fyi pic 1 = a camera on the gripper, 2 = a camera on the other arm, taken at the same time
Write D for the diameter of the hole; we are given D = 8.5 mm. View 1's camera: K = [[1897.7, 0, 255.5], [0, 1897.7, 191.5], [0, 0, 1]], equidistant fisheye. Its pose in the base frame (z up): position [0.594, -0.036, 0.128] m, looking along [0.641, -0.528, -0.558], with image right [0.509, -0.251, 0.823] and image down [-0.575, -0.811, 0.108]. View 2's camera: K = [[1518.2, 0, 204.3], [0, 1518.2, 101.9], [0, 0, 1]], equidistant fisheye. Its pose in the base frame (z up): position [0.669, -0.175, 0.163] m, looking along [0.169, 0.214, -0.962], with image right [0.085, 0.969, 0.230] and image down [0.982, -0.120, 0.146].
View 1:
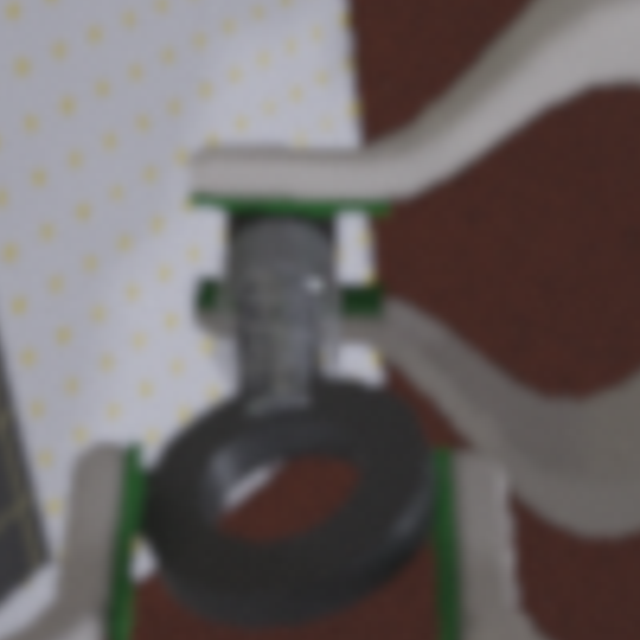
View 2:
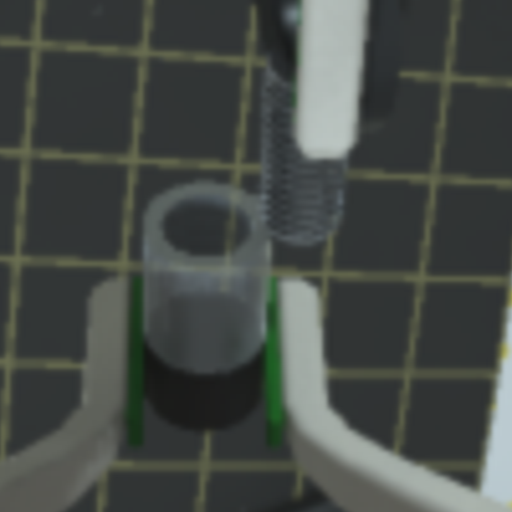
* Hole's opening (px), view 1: [276, 355]
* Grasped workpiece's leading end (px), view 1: [277, 296]
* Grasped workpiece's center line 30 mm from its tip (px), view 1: [289, 523]
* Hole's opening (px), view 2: [206, 225]
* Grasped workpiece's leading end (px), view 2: [300, 214]
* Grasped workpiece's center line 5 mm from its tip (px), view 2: [303, 176]
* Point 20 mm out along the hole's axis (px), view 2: [209, 53]
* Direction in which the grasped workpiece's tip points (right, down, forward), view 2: [-0.01, 0.74, 0.67]
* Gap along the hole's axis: 1.6 mm
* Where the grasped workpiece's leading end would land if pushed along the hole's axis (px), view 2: [299, 226]
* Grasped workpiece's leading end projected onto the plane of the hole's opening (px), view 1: [277, 285]
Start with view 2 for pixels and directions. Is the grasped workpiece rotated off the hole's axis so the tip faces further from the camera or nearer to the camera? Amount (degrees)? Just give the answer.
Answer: Further, 3 degrees
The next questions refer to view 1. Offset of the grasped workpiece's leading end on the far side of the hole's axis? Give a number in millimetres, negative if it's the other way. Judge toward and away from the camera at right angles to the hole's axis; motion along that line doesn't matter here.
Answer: -8.6
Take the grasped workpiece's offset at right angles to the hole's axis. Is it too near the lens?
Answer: Yes
